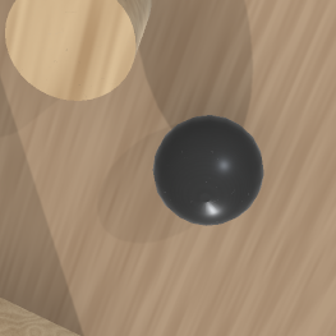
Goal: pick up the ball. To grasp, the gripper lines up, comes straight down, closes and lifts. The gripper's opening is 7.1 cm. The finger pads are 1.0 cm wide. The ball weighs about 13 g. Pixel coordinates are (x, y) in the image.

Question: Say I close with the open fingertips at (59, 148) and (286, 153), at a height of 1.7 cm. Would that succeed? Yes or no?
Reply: Yes
